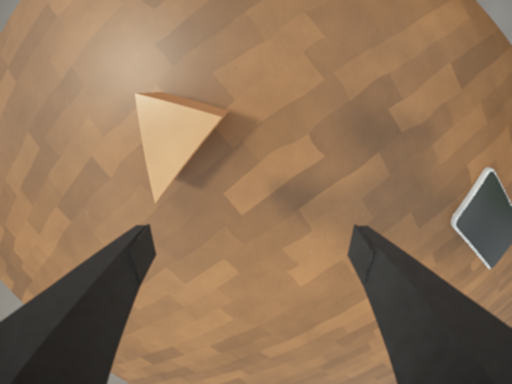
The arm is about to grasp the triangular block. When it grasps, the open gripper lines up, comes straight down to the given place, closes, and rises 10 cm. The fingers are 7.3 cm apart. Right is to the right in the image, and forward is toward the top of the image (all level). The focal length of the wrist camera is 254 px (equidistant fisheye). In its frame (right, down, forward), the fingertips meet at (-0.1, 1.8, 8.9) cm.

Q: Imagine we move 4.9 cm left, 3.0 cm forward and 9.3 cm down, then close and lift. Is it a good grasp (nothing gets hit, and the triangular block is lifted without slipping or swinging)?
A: Yes
